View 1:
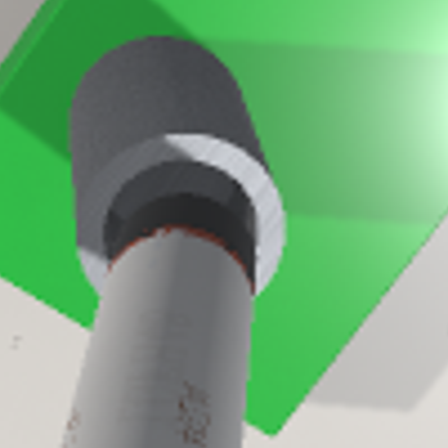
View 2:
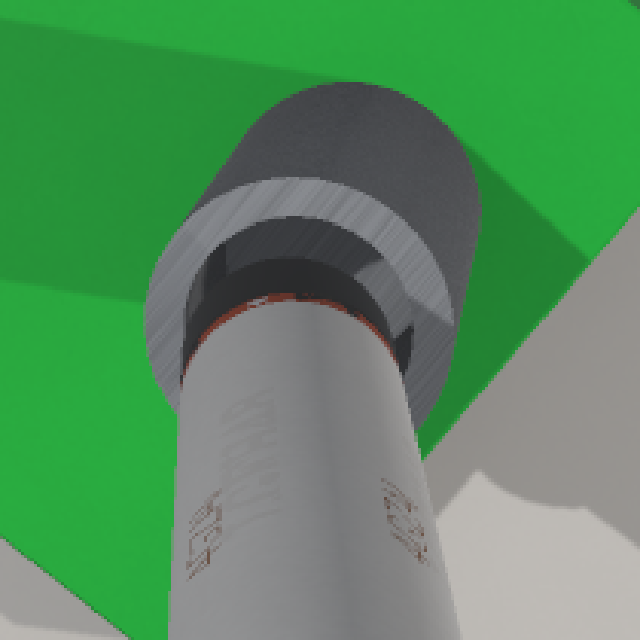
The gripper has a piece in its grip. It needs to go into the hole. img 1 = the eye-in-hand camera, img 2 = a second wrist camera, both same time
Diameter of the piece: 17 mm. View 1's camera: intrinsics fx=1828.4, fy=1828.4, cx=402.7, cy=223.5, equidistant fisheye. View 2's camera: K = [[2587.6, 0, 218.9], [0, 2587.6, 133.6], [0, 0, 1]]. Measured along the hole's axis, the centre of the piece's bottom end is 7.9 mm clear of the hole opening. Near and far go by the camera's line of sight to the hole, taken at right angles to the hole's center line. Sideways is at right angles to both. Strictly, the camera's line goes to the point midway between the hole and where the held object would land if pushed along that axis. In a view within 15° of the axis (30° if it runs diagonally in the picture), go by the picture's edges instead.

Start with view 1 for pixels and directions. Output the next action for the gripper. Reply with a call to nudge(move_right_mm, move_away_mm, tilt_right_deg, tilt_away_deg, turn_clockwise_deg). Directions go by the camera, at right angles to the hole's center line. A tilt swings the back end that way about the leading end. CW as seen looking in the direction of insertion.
nudge(0.1, 0.1, 8, 2, 0)
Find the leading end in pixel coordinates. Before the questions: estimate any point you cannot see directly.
(185, 257)
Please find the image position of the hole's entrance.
(181, 233)
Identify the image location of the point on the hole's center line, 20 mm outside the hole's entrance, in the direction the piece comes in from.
(195, 299)
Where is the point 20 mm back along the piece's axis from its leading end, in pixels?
(173, 328)
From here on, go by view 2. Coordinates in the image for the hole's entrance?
(298, 329)
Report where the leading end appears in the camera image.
(287, 357)
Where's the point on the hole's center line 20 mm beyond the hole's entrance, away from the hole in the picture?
(266, 401)
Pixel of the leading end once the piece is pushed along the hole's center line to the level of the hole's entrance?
(299, 330)
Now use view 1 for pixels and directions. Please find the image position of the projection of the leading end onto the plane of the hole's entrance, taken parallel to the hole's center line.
(180, 232)
